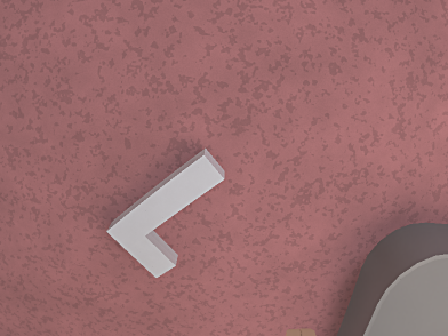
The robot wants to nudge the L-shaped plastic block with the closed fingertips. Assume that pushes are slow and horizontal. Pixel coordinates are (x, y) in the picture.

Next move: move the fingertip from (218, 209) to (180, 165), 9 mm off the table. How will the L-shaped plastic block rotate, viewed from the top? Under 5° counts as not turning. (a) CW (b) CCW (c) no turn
b
